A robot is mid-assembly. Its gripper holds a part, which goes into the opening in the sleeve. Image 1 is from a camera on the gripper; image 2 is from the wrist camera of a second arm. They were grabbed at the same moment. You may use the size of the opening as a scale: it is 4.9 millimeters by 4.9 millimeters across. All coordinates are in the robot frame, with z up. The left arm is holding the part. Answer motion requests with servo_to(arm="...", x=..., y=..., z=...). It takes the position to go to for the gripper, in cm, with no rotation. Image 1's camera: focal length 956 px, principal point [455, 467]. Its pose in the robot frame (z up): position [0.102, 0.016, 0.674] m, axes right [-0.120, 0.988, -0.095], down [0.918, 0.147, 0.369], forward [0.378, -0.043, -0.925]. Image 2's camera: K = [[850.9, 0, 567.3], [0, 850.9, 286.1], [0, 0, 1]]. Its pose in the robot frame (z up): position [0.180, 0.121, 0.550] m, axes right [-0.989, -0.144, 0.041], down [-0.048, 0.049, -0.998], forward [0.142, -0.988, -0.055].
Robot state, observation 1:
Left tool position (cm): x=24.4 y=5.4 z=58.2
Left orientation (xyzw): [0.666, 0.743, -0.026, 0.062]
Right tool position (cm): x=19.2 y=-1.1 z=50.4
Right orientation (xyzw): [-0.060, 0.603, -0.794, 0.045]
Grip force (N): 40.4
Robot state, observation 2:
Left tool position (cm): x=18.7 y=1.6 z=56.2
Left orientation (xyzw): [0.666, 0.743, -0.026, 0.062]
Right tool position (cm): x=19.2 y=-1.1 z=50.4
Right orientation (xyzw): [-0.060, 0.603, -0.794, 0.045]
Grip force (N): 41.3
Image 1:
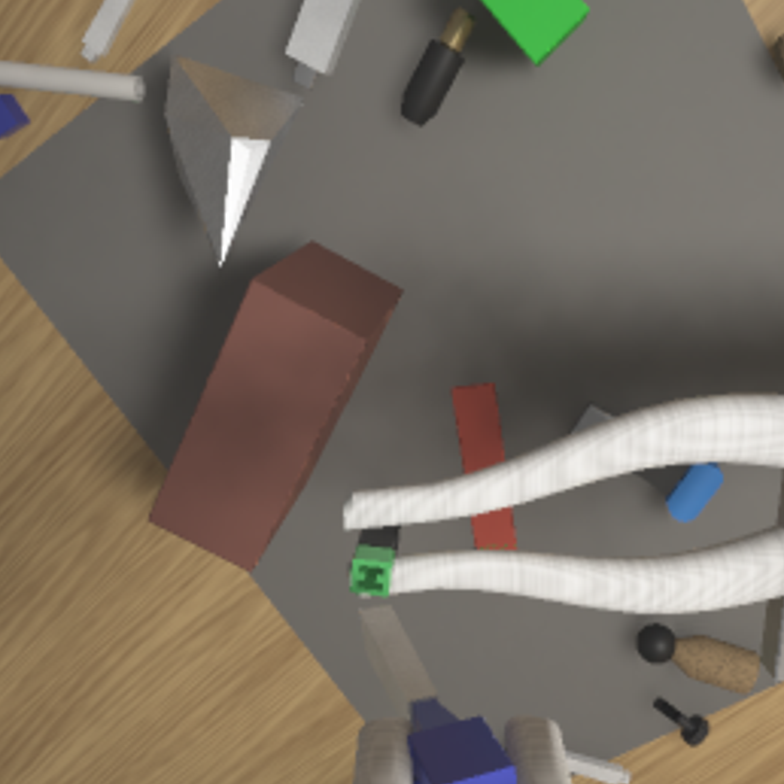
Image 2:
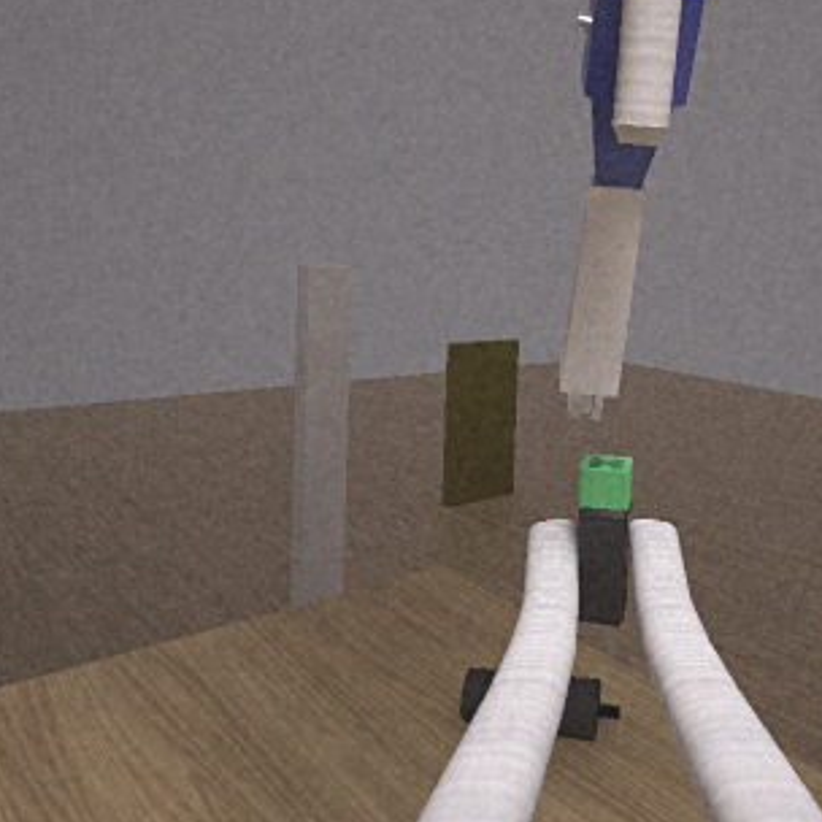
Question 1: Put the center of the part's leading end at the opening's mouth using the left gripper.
servo_to(arm="left", x=18.3, y=1.4, z=55.4)
